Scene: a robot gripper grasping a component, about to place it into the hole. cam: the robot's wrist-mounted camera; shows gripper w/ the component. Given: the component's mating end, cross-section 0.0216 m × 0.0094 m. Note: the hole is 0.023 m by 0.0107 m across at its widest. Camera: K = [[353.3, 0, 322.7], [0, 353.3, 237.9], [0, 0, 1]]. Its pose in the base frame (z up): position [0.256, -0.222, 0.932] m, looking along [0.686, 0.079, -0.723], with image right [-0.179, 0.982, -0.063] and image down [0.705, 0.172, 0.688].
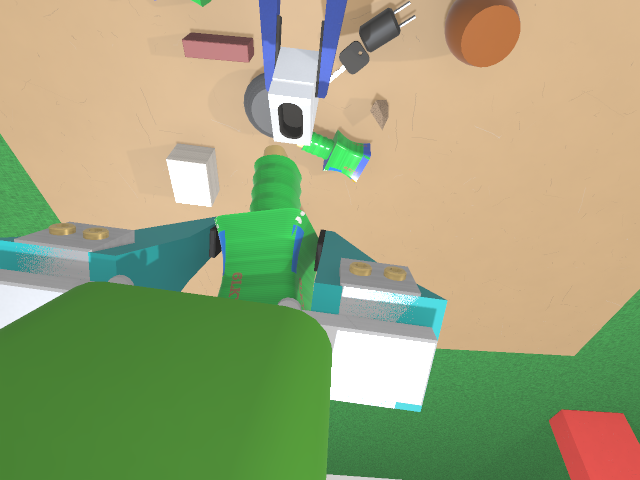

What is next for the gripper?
Swing the component's back end 7° left, pivoting on its tip. Turn it 15° clockwise, as seen from its back end. Move the component 1.3 mm right and 2.1 mm farther from the camera. Then guide it straight in.

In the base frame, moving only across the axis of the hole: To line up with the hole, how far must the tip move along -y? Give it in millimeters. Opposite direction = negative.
-1.1

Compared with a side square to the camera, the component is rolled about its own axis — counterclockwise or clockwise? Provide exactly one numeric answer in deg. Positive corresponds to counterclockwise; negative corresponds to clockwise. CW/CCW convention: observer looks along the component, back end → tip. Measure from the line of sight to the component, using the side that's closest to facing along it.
21

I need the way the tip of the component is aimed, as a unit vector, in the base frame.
[-0.34, -0.12, -0.93]

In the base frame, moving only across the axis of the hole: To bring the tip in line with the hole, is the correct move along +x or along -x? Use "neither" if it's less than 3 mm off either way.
neither

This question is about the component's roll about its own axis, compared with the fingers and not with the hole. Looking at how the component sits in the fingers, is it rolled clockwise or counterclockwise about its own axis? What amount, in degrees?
counterclockwise, 15°

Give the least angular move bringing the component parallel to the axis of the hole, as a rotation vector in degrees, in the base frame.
[7, 0, -3]

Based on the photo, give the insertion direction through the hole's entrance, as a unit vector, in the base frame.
[-0.35, 0.00, -0.94]
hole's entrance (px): (290, 122)
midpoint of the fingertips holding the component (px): (275, 235)
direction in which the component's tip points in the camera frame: [0.00, -0.90, 0.43]
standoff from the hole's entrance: 25.7 mm
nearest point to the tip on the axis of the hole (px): (281, 163)
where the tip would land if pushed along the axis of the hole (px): (288, 118)
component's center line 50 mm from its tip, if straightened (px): (257, 258)
